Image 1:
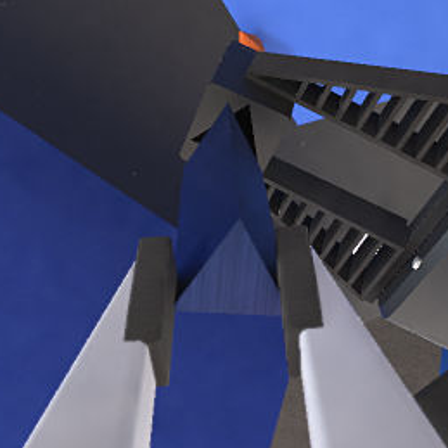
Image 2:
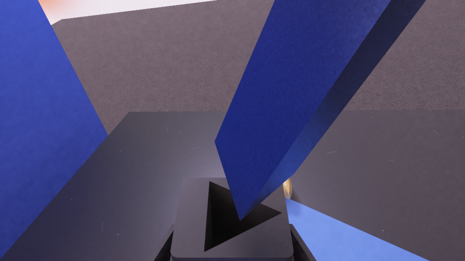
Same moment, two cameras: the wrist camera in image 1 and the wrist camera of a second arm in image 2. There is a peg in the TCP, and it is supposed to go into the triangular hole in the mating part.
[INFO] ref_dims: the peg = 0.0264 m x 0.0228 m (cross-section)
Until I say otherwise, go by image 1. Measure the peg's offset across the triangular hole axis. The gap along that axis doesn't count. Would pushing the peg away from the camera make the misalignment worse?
No
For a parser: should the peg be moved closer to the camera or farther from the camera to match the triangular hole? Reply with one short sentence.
It should be moved farther from the camera.
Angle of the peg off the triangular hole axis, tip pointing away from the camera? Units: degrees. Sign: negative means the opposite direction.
18
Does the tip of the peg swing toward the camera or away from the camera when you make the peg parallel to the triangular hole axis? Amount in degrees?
toward, 18°
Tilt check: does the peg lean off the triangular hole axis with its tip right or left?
left
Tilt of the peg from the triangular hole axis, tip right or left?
left
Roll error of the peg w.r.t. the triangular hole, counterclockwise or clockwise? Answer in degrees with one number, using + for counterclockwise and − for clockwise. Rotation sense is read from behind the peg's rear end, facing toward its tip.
18
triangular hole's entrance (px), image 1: [232, 138]
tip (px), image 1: [224, 147]
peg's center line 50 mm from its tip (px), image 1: [228, 210]
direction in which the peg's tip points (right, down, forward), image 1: [-0.02, -0.44, 0.90]
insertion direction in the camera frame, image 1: [0.21, -0.63, 0.74]
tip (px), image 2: [250, 176]
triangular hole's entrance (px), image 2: [232, 212]
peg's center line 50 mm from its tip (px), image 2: [344, 21]
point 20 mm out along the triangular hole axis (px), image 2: [232, 166]
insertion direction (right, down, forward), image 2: [0.00, 0.79, 0.61]
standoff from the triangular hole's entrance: 14.3 mm
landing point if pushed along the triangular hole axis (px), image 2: [248, 208]
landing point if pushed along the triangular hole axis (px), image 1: [233, 125]
